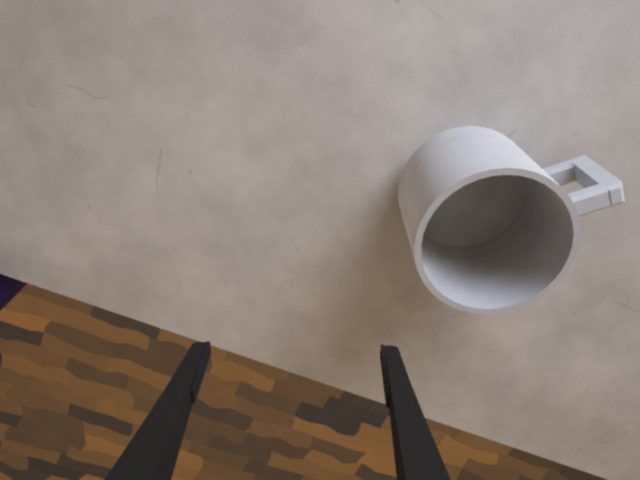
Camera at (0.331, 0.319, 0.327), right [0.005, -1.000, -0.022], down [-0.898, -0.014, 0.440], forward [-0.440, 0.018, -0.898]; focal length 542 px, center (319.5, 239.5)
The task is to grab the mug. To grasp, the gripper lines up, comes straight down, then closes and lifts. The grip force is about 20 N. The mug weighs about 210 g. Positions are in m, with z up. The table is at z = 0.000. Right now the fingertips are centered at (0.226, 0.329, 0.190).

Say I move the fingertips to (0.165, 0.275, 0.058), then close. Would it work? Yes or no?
No

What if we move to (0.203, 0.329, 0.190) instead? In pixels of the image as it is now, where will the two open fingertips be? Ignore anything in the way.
(216, 403) and (376, 406)

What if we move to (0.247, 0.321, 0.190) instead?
(232, 288) and (412, 291)

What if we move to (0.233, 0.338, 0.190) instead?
(180, 326) and (353, 329)

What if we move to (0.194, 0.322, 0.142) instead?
(258, 336) and (385, 339)

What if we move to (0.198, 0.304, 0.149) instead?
(301, 340) and (432, 343)

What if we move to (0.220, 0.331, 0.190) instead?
(207, 362) and (374, 365)

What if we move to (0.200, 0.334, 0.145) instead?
(226, 329) and (356, 332)

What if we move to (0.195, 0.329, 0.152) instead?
(238, 350) and (371, 353)
